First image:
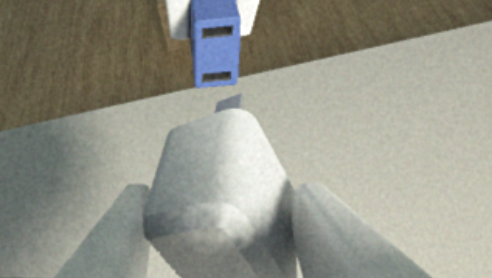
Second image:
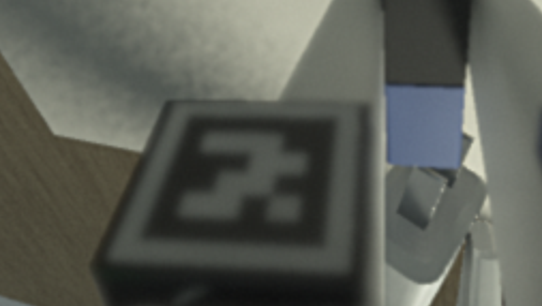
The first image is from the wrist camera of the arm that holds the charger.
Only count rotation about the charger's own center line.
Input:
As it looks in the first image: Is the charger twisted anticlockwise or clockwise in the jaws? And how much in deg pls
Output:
28° anticlockwise
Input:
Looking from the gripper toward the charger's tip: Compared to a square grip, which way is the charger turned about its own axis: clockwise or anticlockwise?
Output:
anticlockwise
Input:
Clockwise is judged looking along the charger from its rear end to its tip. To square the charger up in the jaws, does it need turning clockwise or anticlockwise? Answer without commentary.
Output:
clockwise
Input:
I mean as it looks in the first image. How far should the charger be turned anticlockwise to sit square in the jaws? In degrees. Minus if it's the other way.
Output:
-28
